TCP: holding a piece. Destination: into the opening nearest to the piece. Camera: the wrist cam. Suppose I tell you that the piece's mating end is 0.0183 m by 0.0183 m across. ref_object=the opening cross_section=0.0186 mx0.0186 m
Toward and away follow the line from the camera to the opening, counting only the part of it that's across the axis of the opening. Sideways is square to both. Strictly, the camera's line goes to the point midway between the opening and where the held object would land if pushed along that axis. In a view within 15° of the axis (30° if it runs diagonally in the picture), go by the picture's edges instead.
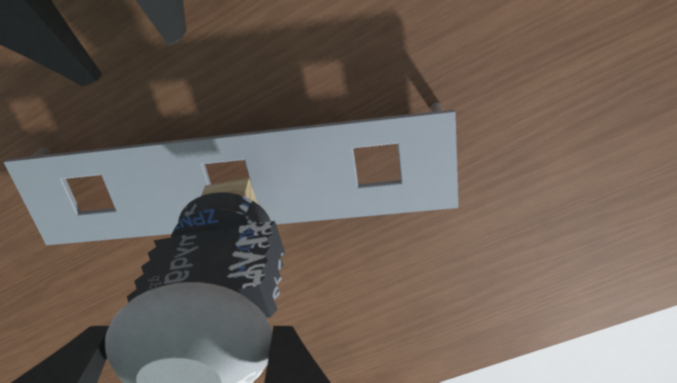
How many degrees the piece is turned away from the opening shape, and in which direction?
3.0° counterclockwise

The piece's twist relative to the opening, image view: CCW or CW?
CCW

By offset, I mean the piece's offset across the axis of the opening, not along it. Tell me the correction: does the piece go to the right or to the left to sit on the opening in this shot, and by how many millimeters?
To the left, 5 millimeters

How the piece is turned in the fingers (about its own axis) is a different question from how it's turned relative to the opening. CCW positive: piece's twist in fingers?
+11.1°

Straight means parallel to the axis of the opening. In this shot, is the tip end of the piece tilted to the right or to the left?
It's tilted to the left.

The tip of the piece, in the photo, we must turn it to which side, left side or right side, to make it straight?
right

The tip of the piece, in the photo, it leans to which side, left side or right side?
left
